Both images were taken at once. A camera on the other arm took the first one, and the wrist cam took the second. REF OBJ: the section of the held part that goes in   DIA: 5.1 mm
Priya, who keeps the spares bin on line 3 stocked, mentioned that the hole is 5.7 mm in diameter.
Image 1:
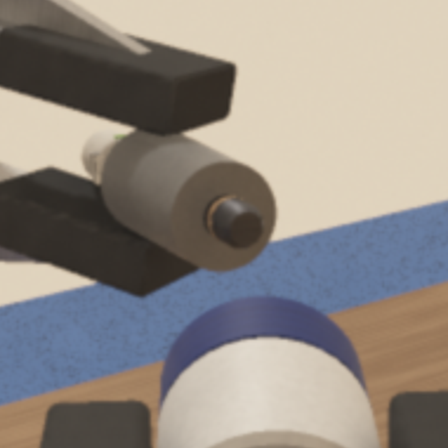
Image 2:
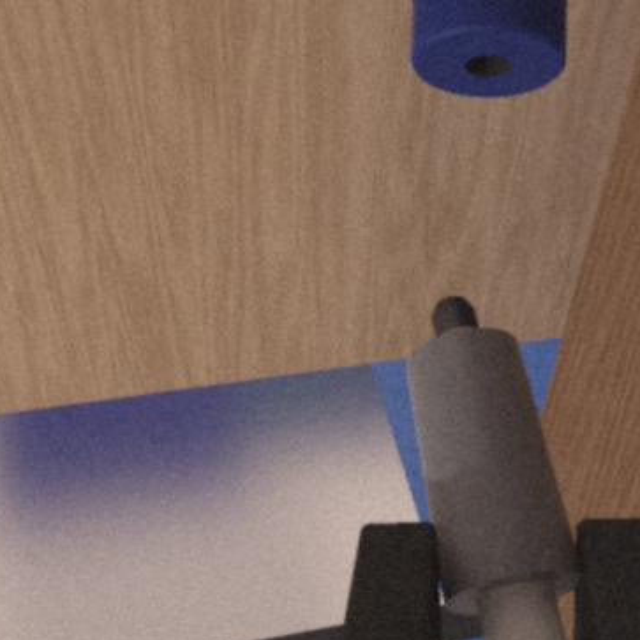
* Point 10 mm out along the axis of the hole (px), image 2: [486, 148]

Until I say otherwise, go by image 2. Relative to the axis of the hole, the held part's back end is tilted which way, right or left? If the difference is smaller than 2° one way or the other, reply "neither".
Right
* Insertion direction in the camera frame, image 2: [0.03, -0.99, 0.10]
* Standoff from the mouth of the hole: 28.8 mm

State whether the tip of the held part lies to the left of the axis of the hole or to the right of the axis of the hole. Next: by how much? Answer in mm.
3.6 mm left

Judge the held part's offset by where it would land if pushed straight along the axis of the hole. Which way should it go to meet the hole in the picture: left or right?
Right

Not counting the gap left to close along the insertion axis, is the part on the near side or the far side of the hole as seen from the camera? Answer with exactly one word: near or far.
near
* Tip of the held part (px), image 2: [451, 304]
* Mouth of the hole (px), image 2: [488, 66]
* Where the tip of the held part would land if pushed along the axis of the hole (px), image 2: [457, 62]
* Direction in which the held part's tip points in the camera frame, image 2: [-0.17, -0.90, 0.40]
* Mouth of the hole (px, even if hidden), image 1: [261, 385]
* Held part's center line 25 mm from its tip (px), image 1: [174, 190]
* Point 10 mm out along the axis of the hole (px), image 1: [256, 336]
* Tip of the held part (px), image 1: [246, 228]
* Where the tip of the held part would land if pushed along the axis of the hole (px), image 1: [257, 349]

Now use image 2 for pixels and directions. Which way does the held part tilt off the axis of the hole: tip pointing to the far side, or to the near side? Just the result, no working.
Far side
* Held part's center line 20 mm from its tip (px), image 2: [486, 465]
